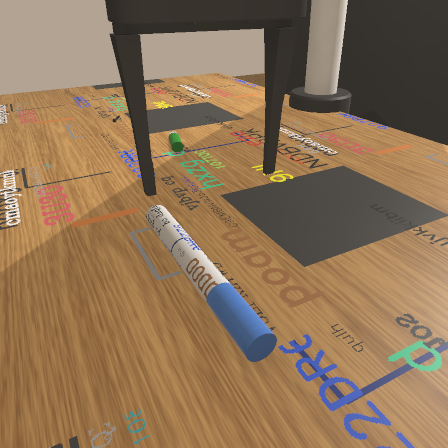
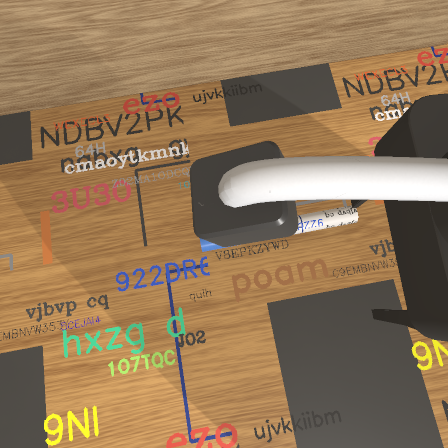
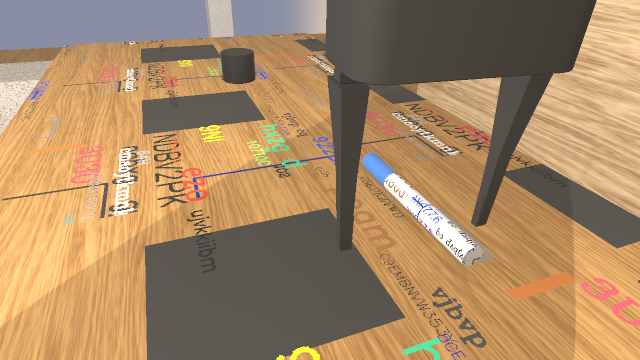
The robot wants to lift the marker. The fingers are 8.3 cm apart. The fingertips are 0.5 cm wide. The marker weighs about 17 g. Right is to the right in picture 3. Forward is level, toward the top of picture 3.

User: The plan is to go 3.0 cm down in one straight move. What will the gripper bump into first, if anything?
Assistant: The marker
